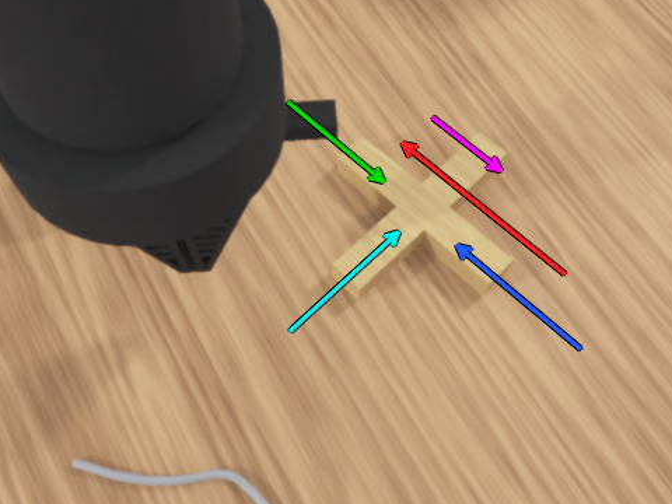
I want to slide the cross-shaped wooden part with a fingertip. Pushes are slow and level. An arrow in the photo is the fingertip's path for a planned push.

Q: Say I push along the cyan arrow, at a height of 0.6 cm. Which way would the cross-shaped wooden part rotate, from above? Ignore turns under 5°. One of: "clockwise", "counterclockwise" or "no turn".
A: no turn
